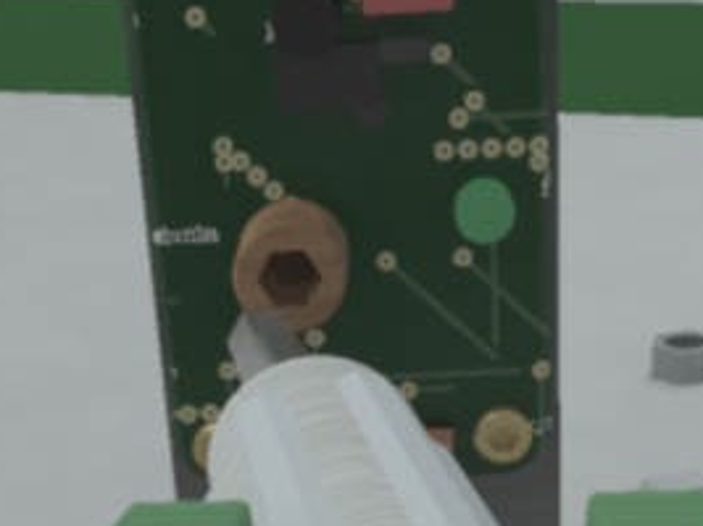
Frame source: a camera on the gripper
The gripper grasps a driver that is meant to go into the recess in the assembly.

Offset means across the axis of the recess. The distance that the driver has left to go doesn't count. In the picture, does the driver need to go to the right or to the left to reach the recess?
It needs to go to the right.

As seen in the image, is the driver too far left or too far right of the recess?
Too far left

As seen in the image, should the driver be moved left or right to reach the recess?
Right

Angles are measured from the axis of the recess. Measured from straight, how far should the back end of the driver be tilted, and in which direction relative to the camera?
7°, away from the camera

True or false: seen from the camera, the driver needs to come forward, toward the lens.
True

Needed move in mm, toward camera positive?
1.7 mm

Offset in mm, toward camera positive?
-1.7 mm

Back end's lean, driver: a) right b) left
a
